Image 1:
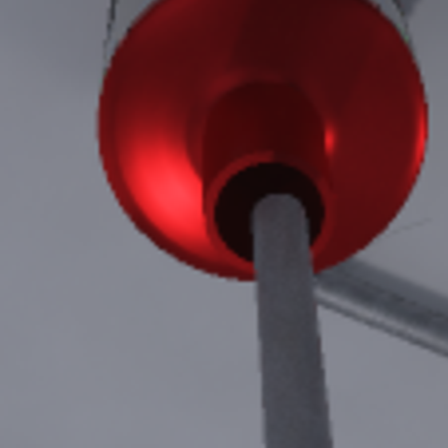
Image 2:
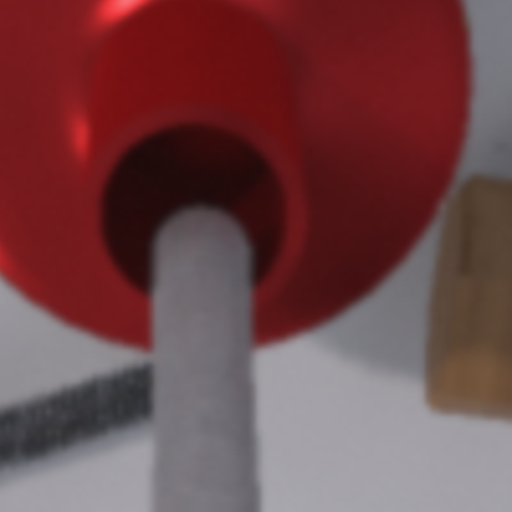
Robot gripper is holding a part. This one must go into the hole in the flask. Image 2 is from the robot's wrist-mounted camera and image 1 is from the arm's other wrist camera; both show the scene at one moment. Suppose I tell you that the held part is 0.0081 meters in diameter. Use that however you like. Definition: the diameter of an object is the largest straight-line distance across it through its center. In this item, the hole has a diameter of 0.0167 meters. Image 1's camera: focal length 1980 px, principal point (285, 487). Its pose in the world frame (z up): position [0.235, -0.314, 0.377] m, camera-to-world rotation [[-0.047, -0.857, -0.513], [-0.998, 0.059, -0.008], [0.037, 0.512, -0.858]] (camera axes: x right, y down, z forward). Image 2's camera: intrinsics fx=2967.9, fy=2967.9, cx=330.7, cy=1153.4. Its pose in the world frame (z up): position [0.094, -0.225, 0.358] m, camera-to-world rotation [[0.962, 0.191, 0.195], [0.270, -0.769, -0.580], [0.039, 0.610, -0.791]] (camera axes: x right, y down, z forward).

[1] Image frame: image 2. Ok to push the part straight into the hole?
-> Yes. It's lined up and straight, so push it straight in.
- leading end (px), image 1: (279, 218)
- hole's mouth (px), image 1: (269, 214)
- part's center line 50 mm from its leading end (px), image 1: (292, 373)
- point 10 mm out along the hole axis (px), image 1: (271, 241)
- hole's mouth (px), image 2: (193, 217)
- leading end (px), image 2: (201, 253)
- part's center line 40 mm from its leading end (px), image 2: (205, 447)
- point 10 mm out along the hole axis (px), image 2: (193, 260)
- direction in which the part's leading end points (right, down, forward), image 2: [-0.04, -0.61, 0.79]
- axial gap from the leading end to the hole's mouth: 4.4 mm
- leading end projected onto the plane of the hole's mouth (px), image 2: (201, 235)
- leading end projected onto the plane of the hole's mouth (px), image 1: (278, 207)
